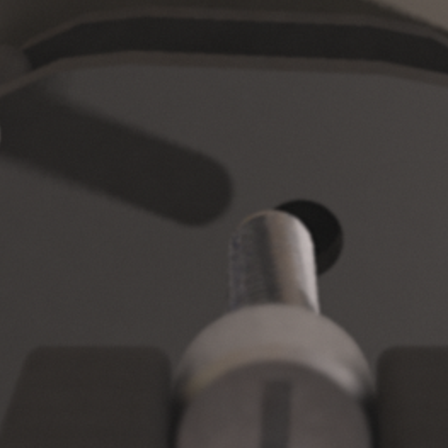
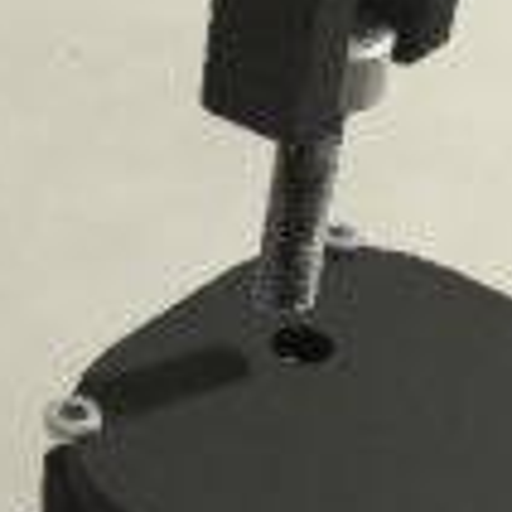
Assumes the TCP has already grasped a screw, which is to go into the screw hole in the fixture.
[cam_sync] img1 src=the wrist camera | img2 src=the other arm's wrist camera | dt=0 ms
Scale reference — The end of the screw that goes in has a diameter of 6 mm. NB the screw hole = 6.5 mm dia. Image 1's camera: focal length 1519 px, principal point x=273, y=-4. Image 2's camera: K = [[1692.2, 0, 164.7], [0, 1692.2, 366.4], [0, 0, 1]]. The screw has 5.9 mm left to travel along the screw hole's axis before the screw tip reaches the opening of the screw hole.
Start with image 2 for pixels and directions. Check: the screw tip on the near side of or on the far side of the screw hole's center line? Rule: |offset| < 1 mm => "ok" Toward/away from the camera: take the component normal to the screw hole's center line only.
near side

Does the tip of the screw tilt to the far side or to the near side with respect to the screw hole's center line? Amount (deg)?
0°

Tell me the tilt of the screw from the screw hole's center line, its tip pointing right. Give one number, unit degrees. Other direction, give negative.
0
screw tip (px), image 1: x=270, y=247
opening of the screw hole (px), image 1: x=300, y=239
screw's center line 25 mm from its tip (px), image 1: x=273, y=412
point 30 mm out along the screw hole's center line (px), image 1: x=310, y=432
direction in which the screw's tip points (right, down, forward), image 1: [-0.01, -0.21, 0.98]
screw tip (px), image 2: x=283, y=299
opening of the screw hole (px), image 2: x=302, y=344
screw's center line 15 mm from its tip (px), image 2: x=305, y=164
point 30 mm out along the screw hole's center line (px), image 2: x=349, y=73
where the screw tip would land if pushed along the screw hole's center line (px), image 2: x=275, y=347
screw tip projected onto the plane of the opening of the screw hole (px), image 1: x=271, y=218

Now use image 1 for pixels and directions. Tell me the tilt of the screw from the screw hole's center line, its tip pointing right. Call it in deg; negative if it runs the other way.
0
